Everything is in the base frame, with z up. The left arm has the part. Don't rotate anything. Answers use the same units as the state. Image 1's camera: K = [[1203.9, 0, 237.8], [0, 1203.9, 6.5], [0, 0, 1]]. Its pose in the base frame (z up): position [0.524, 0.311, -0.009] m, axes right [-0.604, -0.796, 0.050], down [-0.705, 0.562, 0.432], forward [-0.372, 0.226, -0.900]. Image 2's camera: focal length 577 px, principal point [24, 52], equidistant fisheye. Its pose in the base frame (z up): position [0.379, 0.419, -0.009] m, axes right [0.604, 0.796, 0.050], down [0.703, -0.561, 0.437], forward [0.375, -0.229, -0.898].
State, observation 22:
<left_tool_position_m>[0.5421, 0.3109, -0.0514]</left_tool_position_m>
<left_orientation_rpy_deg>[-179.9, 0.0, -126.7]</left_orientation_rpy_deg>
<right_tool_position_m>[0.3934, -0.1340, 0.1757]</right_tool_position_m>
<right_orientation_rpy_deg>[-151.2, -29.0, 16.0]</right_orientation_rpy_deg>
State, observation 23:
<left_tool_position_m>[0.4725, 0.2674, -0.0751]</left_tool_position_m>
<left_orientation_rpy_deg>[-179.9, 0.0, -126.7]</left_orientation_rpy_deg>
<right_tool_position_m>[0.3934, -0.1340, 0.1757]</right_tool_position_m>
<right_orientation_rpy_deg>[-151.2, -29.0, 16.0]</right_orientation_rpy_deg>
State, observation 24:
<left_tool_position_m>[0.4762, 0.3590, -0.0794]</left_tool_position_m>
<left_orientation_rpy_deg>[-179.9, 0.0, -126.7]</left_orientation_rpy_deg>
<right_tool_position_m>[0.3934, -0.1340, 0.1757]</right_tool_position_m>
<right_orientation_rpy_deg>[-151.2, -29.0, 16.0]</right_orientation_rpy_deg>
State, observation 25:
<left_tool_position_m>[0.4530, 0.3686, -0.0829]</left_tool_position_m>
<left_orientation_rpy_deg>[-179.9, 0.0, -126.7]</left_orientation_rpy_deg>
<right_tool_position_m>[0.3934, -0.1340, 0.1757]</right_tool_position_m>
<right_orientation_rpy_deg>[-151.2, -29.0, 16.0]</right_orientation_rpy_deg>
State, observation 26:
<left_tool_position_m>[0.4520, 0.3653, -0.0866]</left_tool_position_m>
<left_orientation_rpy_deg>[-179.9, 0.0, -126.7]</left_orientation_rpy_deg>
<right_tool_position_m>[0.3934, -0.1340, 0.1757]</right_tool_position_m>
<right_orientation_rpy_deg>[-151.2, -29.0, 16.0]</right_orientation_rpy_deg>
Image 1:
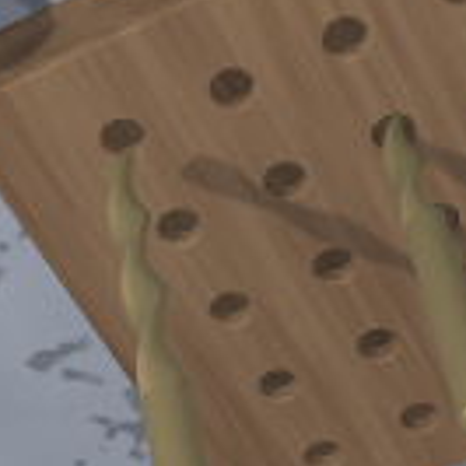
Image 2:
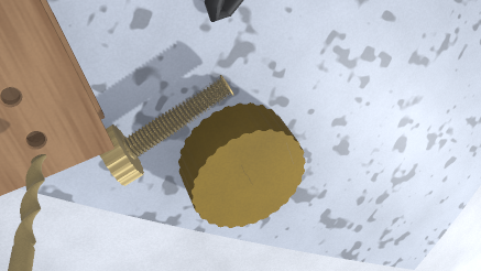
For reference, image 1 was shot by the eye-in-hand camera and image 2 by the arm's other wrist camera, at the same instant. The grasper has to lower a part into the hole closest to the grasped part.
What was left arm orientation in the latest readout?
[-179.9, 0.0, -126.7]

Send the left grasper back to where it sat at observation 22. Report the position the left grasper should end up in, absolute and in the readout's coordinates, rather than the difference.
[0.5421, 0.3109, -0.0514]

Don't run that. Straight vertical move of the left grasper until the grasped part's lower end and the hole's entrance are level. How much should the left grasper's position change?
[0.0000, 0.0000, -0.0077]
